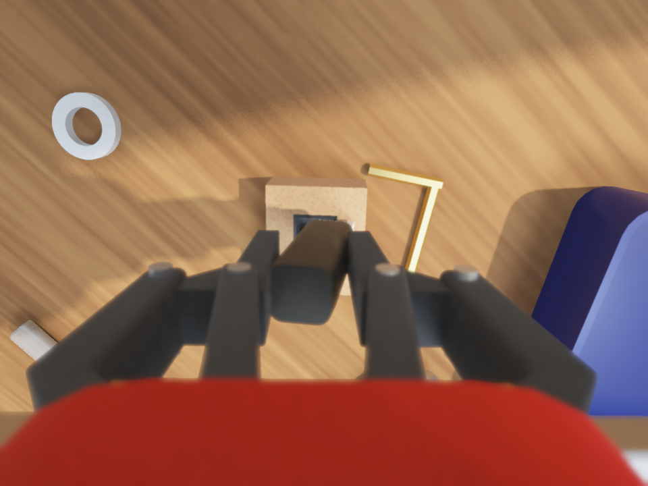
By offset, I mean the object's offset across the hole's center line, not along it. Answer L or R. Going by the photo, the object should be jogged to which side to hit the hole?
L
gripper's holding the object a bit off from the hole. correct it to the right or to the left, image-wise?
to the left
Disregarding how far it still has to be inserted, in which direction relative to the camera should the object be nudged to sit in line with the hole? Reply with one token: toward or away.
away
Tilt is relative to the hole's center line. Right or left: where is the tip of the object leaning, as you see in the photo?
right
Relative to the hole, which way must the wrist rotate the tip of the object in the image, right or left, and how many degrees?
Left, 7 degrees
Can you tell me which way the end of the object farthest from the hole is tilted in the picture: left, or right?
Left
